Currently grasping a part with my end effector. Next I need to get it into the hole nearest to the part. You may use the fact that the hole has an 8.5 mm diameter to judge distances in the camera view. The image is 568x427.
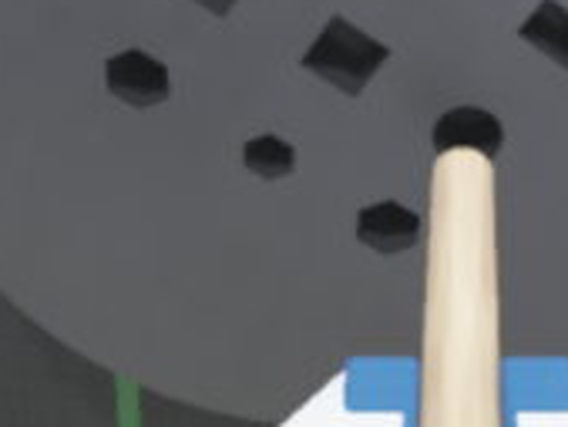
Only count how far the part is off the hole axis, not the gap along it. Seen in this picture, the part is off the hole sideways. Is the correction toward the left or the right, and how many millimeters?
Toward the right, 0.6 mm

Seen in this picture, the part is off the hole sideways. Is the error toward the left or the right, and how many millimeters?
Toward the left, 0.6 mm
